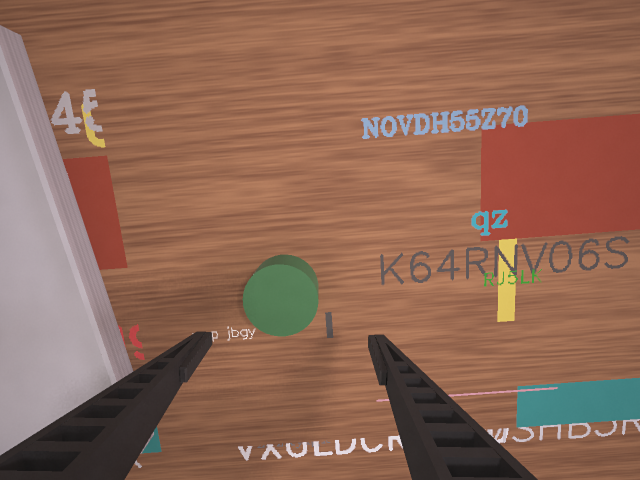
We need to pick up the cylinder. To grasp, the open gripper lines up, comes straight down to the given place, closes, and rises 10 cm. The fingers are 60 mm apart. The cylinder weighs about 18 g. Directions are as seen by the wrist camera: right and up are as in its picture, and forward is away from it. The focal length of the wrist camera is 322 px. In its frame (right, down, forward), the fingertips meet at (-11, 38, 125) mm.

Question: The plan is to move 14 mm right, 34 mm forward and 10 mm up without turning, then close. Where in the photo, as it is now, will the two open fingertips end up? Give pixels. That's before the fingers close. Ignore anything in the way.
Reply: (263, 297) and (385, 299)

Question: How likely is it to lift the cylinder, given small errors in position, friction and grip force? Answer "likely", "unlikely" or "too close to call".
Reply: unlikely

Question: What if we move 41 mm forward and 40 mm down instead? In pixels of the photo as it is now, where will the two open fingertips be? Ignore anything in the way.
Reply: (239, 392) and (356, 393)
